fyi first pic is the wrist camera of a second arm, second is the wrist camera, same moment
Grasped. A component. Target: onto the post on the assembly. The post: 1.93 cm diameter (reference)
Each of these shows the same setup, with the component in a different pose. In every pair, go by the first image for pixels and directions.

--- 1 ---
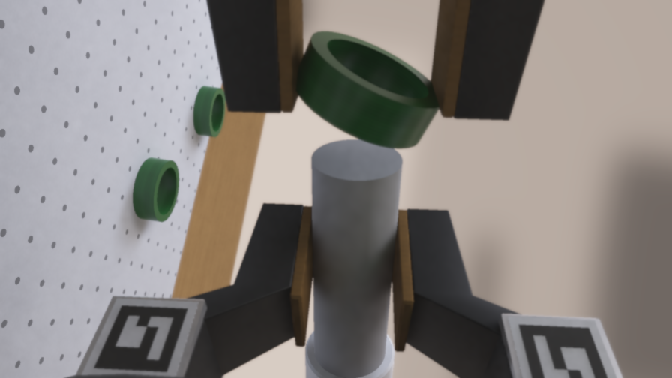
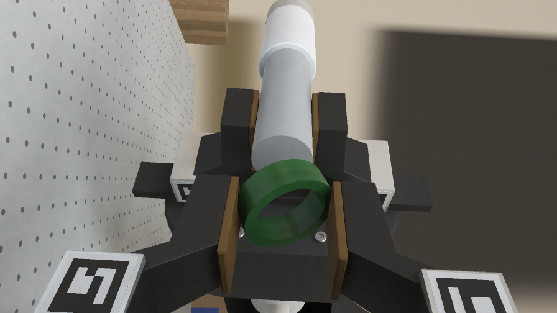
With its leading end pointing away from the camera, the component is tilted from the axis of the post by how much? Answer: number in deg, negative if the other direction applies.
2
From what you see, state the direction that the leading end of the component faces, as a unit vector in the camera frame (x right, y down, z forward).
[-0.41, 0.76, 0.51]

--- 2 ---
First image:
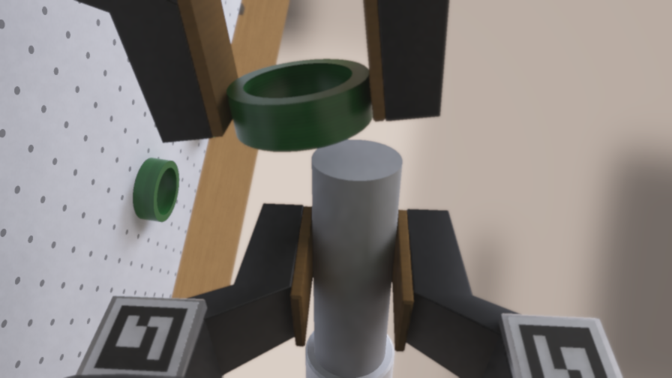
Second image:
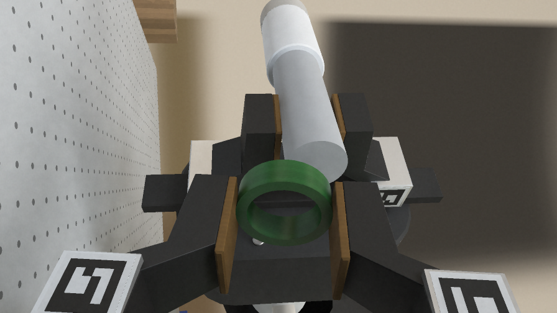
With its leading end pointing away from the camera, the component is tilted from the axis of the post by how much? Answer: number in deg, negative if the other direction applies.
-1
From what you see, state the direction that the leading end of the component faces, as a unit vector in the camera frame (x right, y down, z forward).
[0.12, 0.86, 0.49]

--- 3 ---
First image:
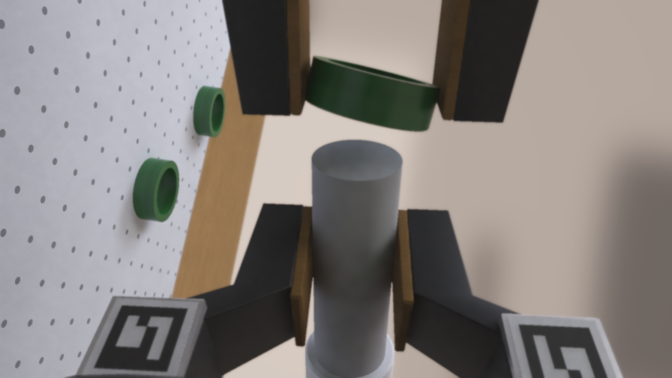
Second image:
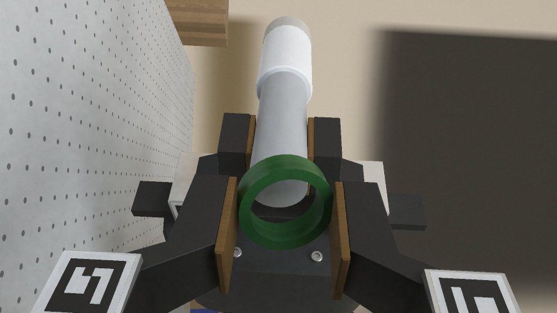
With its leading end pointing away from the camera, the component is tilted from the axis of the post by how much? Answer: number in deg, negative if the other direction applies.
-14
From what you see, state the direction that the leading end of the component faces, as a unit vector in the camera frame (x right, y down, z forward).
[-0.23, 0.93, 0.29]

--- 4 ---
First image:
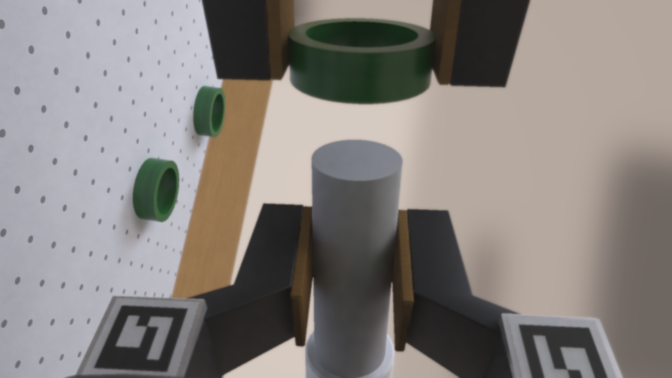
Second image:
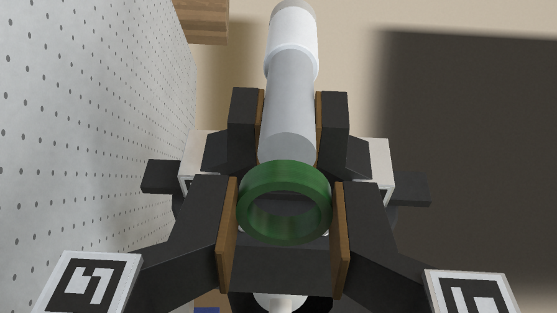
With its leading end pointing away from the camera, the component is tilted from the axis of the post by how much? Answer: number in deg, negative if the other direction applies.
0
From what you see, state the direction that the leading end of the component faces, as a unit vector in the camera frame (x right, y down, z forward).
[-0.01, 0.86, 0.51]
